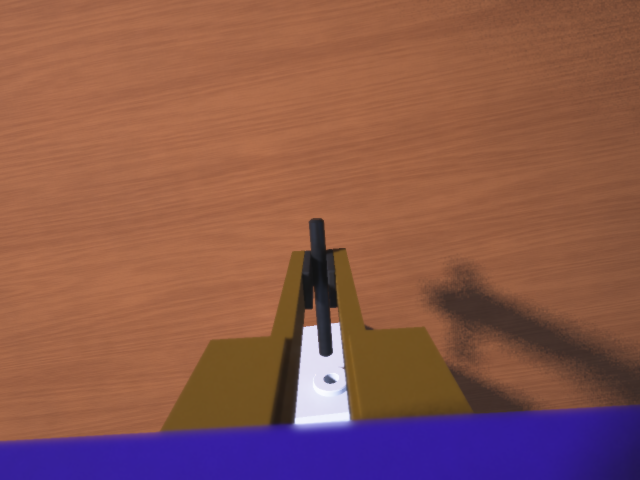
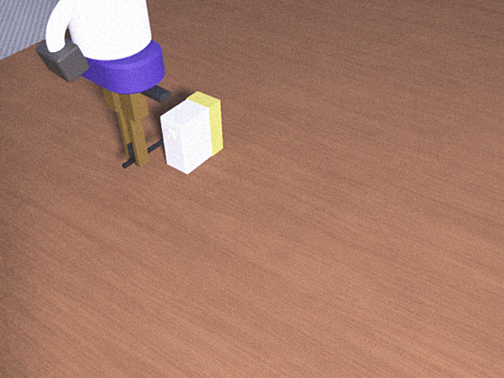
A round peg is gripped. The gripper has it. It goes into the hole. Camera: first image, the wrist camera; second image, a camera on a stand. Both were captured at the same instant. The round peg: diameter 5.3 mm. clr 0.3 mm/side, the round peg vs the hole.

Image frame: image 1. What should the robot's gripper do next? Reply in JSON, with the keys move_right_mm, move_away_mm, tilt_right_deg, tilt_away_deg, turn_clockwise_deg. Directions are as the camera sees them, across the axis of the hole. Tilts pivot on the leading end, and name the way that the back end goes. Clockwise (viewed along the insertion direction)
{"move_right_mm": 0.5, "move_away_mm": -0.4, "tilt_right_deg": -4, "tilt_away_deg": -1, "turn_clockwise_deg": 0}
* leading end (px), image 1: (326, 354)
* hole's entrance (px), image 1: (331, 378)
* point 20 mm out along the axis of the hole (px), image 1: (324, 333)
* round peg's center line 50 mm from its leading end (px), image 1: (316, 227)
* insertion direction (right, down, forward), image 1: [0.14, 0.95, 0.29]
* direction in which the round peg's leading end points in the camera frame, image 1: [0.07, 0.96, 0.27]
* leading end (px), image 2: (162, 141)
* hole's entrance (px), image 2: (169, 136)
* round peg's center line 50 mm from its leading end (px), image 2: (125, 165)
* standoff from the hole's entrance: 10.9 mm
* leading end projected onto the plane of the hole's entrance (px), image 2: (169, 136)
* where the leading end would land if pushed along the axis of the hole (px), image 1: (329, 377)
